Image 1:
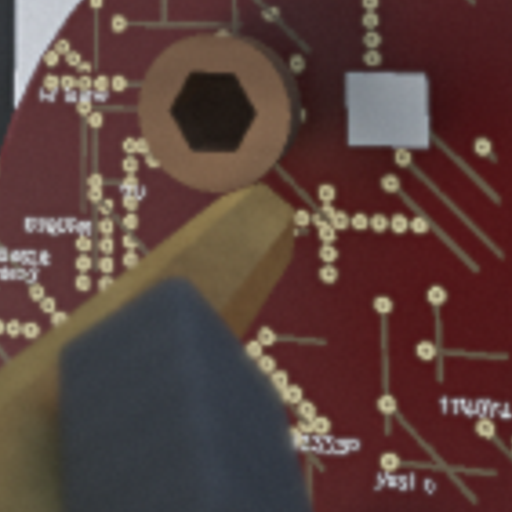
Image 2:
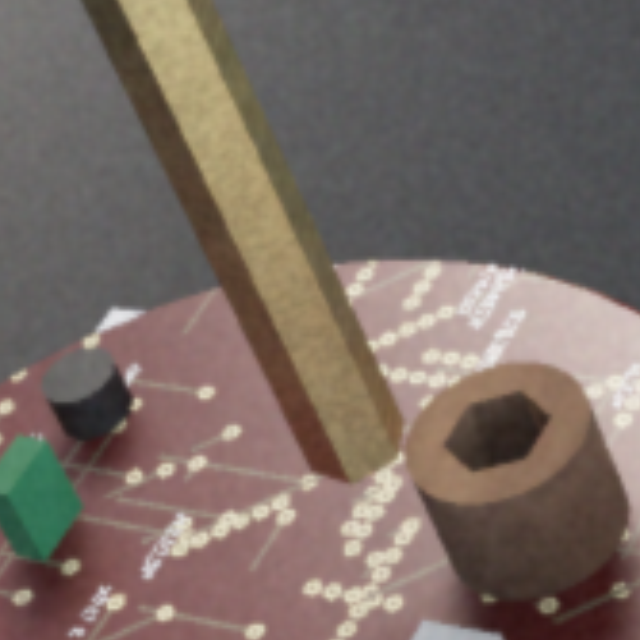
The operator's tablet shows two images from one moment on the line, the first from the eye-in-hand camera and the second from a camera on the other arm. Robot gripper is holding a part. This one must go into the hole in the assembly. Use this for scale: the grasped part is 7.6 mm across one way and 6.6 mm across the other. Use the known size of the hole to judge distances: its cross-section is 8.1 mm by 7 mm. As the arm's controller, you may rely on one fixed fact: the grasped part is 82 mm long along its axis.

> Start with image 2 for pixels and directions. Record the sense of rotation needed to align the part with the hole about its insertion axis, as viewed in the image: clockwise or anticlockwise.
clockwise
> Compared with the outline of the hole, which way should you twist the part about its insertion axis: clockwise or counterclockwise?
Twist it clockwise.
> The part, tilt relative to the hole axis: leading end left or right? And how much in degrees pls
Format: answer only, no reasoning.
0°
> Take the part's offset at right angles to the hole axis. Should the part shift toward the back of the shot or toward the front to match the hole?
Toward the front
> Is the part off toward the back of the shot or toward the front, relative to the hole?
Toward the back
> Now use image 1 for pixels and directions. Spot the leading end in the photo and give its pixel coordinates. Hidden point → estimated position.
(257, 226)
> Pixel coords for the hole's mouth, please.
(212, 111)
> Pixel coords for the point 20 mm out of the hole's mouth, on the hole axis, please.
(168, 127)
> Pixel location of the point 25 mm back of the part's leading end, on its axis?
(208, 279)
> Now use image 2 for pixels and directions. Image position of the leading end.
(360, 450)
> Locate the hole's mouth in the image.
(496, 431)
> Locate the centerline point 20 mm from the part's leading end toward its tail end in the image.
(264, 248)
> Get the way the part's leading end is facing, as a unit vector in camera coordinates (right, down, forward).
[0.31, 0.75, 0.58]
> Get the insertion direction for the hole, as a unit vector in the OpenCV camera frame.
[0.31, 0.75, 0.58]
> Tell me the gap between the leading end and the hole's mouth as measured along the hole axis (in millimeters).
0.2 mm
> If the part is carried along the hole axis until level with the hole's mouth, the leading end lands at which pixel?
(360, 451)
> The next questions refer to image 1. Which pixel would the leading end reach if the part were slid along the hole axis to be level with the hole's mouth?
(257, 225)
